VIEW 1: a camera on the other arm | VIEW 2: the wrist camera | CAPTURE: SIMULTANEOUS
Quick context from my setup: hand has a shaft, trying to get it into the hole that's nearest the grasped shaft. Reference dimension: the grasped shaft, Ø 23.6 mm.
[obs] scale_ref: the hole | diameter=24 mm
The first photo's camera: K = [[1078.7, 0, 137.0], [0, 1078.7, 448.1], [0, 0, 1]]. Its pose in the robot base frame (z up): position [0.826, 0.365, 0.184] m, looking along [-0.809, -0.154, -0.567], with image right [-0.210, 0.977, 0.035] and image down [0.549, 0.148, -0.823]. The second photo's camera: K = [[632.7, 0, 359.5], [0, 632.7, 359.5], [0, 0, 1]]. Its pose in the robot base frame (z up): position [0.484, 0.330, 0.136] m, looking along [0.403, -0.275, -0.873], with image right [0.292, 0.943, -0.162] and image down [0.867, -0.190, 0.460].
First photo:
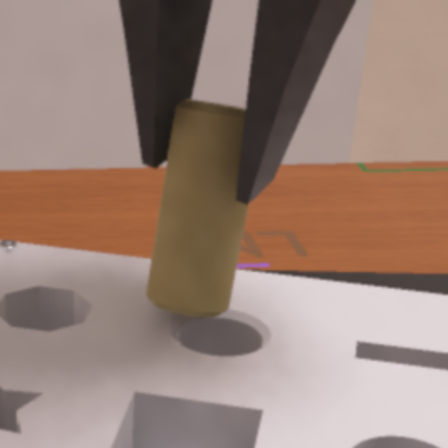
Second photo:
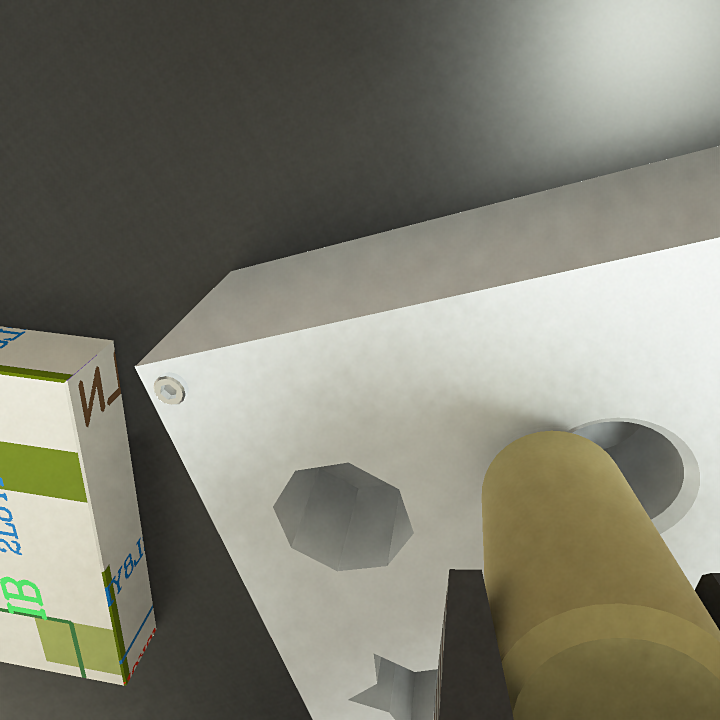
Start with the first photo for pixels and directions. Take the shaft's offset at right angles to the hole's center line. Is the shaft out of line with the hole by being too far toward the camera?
No
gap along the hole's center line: 4.1 mm
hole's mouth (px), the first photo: (220, 331)
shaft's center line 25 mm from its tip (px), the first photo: (202, 218)
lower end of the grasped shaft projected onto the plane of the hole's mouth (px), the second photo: (548, 477)
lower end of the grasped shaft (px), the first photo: (186, 307)
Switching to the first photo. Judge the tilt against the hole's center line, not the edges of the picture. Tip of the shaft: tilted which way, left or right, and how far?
6° to the left
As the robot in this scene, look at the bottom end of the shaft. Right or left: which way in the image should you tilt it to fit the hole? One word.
right
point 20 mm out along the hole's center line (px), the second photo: (638, 570)
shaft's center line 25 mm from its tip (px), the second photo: (573, 566)
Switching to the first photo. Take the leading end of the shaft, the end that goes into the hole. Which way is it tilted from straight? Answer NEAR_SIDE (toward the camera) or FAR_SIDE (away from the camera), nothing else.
NEAR_SIDE
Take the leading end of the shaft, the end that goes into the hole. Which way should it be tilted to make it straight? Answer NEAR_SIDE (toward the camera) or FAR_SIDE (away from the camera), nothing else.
FAR_SIDE
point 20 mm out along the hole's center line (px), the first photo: (226, 265)
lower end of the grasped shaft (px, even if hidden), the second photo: (550, 492)
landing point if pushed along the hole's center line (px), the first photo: (185, 320)
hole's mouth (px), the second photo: (613, 485)
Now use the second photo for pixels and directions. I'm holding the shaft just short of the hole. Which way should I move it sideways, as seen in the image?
Right.
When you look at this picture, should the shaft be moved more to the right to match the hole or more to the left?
right
